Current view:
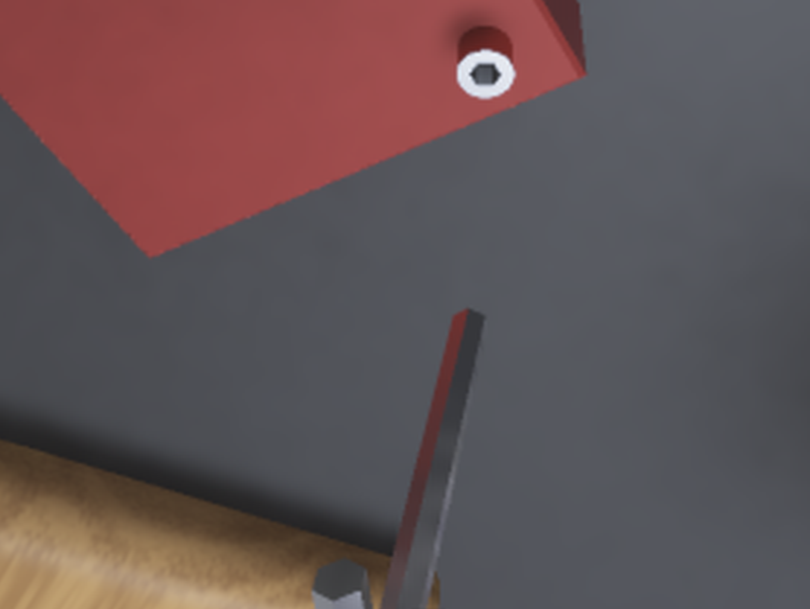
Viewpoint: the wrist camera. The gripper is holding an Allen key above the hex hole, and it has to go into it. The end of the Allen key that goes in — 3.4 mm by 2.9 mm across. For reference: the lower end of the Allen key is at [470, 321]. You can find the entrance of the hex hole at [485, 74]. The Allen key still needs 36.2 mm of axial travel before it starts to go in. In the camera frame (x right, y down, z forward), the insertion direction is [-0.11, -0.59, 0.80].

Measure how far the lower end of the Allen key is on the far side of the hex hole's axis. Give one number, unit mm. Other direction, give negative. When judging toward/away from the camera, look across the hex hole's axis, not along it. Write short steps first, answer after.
Tip at [470, 321], hex hole at [485, 74]
Gap along the axis ≈ 36.2 mm
Pushed straight in, it lands at [471, 89]
Its miss has a component of 15.3 px farther from the camera
Scale that way ≈ 7.41 px/mm
Offset = 15.3 / 7.41 = 2.1 mm
Answer: 2.1
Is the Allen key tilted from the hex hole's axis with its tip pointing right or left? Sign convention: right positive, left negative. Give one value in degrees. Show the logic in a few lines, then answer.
Tip at [470, 321]
30 mm back along its center line: [410, 577]
If it were straight, that would be at [469, 604]
The difference has a component of 58.4 px left
At about 13.65 px/mm, that's 58.4 / 13.65 = 4.3 mm
Its tail end leans asin(4.3 / 30) = 8° that way, so its tip points right
Answer: 8
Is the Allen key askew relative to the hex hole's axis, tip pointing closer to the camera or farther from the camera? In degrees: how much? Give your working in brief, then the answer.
If it were straight, the Allen key would be seen about 44° from end-on
It's seen about 39° from end-on
Its tail end leans 44 - 39 = 5° closer to the camera, so its tip points farther from the camera
Answer: farther, 5°
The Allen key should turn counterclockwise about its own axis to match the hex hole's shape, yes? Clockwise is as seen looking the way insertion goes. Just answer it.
yes
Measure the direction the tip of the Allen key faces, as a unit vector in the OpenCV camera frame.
[0.02, -0.51, 0.86]
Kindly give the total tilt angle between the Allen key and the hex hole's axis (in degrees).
10°
